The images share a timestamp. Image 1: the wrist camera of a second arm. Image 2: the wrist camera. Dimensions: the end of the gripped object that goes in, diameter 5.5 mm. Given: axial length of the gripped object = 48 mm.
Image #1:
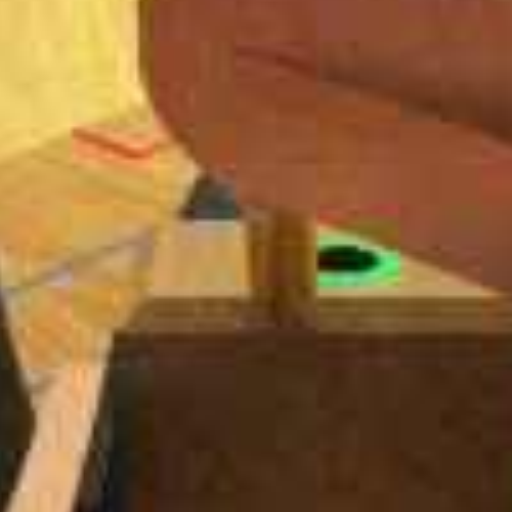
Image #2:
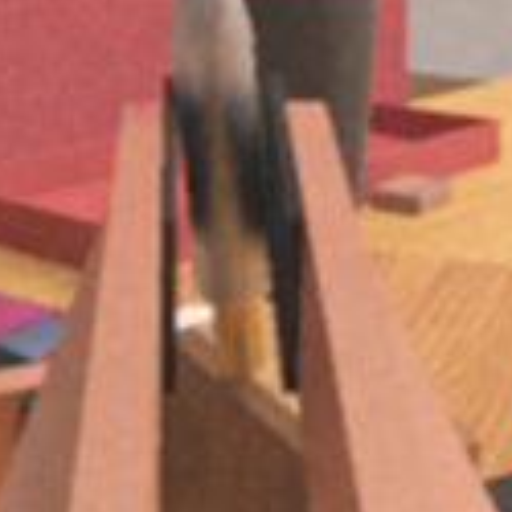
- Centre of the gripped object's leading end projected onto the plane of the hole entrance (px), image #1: [285, 302]
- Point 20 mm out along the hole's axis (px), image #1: [347, 27]
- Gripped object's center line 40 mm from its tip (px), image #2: [210, 41]
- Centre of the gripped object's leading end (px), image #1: [285, 296]
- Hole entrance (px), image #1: [343, 260]
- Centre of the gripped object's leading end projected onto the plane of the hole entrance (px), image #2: [241, 372]
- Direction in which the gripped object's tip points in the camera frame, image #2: [0.09, 0.94, 0.32]

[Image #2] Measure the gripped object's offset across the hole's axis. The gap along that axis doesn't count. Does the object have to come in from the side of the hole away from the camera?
No

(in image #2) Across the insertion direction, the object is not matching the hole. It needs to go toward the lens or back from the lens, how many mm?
Back from the lens, 2 mm.

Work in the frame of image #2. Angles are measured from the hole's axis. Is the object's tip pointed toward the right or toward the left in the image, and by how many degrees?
Toward the right, 10.9°
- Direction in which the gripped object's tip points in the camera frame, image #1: [0.07, 0.83, 0.55]

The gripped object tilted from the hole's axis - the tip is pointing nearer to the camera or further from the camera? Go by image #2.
Further

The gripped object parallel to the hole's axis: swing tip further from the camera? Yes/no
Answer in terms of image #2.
No
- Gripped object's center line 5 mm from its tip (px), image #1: [280, 243]
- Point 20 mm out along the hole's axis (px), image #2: [346, 217]
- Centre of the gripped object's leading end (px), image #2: [241, 368]
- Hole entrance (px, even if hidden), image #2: [322, 376]

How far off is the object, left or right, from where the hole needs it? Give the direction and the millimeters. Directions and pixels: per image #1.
5 mm left
